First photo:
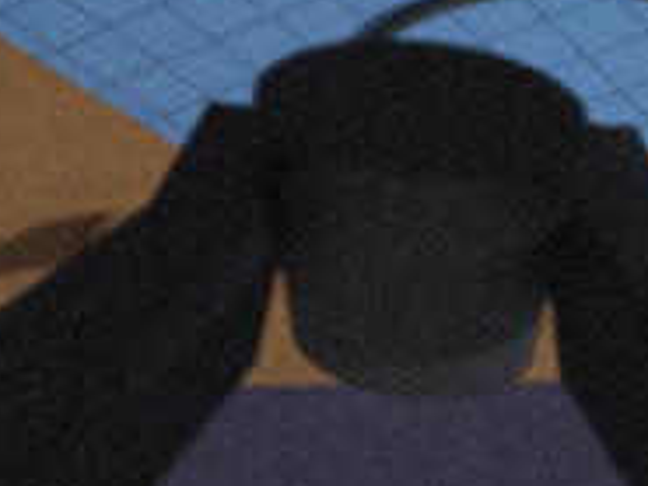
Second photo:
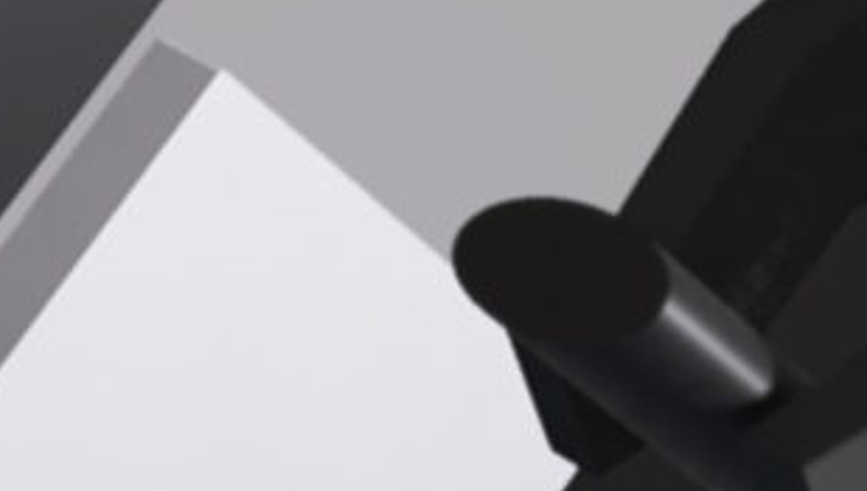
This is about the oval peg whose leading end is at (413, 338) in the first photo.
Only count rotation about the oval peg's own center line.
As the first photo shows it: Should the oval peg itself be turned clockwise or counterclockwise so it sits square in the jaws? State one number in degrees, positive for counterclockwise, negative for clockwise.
3
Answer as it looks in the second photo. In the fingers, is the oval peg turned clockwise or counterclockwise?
counterclockwise
